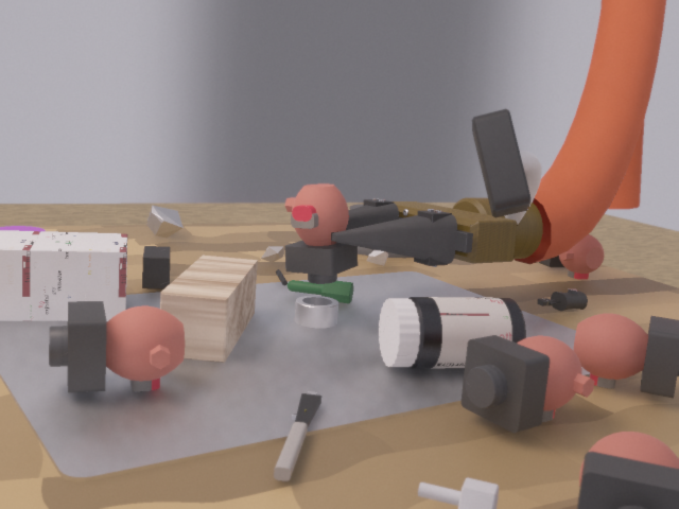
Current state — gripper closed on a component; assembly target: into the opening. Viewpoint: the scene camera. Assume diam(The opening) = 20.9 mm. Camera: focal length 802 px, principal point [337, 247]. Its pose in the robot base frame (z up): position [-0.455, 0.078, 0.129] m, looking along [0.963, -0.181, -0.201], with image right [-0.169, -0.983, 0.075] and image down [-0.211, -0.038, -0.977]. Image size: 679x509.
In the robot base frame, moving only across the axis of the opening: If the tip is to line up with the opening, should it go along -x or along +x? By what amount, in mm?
Unclear from this view: probably between 9 mm -x and 2 mm +x. I'd look again from closer, or from another side.
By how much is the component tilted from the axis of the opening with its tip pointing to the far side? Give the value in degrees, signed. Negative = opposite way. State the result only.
-1
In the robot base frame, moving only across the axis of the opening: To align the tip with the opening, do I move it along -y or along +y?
+y
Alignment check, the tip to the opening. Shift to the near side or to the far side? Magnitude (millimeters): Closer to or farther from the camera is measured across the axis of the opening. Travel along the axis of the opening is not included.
Unclear from this view: probably between 6 mm to the near side and 6 mm to the far side. A closer look or another angle would help.
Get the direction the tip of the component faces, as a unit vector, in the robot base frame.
[-0.04, -0.10, -0.99]
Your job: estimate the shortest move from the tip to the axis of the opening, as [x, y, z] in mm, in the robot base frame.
[-2.4, 3.0, 0.0]
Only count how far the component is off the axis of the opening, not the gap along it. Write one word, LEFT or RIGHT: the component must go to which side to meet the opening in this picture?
LEFT
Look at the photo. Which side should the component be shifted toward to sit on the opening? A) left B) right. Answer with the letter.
A
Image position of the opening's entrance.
[317, 301]
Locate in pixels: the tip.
[322, 280]
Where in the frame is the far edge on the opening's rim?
[317, 297]
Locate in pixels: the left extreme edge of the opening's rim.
[302, 300]
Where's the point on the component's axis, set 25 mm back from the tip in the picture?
[321, 244]
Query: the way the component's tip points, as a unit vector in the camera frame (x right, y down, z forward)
[0.03, 0.98, 0.18]
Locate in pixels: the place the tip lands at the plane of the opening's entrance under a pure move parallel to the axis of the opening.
[321, 300]
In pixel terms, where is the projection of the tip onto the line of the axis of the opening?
[318, 281]
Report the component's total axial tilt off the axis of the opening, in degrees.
6
